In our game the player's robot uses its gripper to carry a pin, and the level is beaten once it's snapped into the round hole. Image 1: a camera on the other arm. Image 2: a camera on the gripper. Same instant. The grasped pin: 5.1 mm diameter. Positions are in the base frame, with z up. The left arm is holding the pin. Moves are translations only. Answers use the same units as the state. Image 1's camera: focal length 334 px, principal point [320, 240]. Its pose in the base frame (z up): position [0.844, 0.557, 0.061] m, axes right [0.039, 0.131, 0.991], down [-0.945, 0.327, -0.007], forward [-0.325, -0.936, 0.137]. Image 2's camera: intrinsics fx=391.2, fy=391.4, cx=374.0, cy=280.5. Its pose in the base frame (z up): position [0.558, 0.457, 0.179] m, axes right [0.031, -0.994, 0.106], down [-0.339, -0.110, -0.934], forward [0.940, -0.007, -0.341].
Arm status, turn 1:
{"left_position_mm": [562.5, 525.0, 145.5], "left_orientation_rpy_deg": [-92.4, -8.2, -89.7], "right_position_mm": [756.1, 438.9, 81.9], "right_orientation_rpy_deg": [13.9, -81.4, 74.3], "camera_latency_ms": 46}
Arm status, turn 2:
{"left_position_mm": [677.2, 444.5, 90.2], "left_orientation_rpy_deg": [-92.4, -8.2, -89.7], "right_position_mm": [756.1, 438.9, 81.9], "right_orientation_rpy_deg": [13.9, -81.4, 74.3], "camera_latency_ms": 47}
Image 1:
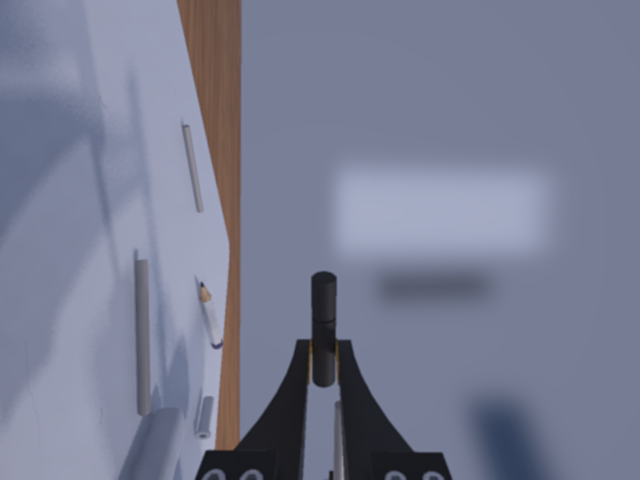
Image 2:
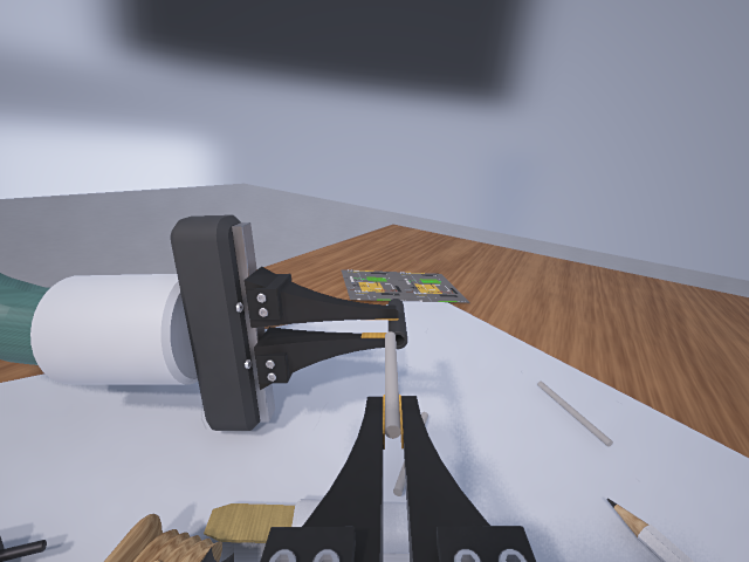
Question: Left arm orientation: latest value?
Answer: [-92.4, -8.2, -89.7]
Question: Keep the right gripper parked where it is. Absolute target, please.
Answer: [756.1, 438.9, 81.9]
